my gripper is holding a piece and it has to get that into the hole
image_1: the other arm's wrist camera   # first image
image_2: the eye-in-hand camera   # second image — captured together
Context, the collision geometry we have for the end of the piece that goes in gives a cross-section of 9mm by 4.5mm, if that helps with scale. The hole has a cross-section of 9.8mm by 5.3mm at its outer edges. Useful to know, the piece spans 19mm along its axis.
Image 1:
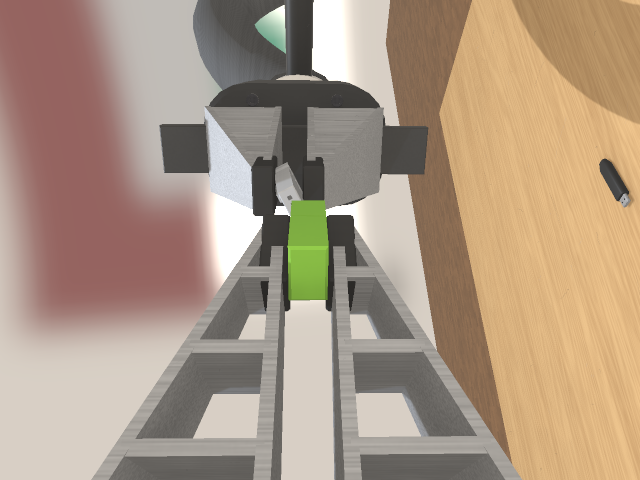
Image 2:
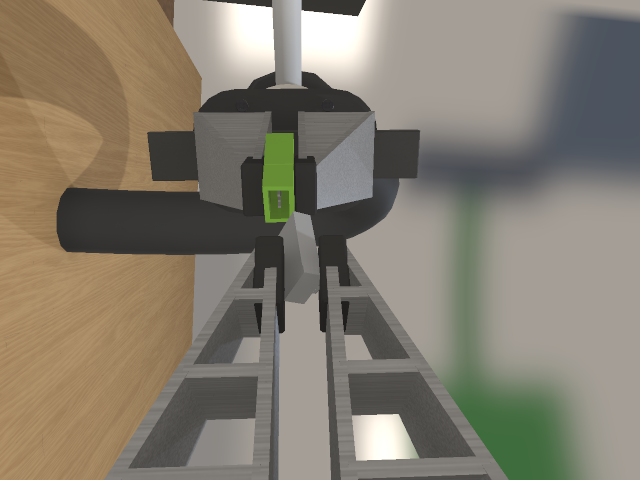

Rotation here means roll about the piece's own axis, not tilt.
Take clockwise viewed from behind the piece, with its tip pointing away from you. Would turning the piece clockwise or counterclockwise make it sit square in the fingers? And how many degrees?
26 degrees counterclockwise

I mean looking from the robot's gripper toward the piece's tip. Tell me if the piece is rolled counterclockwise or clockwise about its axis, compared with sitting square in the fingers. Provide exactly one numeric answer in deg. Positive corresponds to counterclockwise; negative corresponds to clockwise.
-26

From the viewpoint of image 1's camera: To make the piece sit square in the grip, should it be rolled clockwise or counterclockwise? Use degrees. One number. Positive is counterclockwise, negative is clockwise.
-26

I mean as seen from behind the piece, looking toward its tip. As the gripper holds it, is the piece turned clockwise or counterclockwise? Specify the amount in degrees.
26 degrees clockwise
